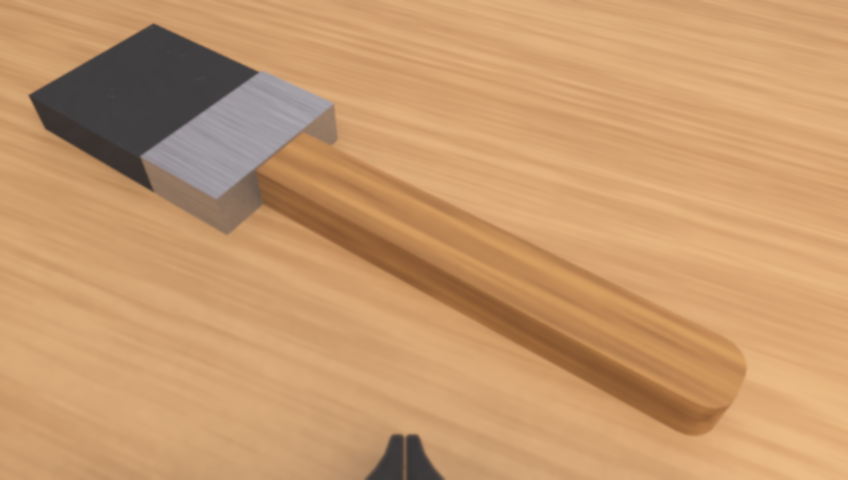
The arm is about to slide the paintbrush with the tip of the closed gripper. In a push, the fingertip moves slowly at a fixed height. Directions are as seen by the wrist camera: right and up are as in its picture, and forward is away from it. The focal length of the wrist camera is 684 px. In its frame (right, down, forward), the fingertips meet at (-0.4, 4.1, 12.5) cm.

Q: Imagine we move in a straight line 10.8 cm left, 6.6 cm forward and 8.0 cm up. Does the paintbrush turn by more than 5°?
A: No

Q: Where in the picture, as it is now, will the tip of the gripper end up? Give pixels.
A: (24, 101)
